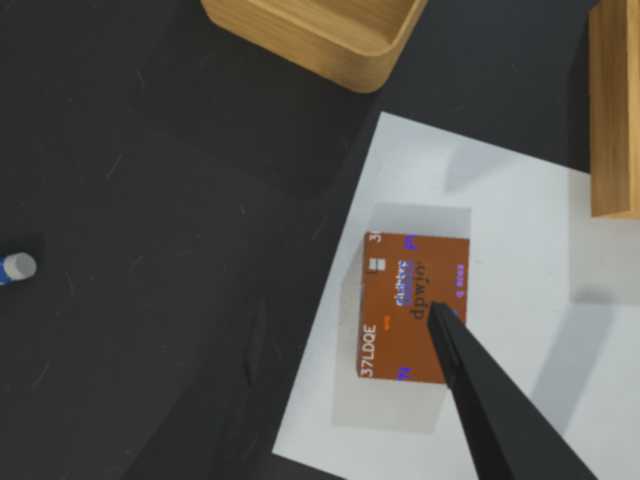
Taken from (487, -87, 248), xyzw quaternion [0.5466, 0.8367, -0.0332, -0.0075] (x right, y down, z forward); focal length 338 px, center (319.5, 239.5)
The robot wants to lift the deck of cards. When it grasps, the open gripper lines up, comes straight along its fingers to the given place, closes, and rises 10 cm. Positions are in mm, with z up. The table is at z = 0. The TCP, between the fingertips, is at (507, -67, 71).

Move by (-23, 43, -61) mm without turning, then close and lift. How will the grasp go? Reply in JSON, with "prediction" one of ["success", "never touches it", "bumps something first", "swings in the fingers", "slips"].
{"prediction": "success"}
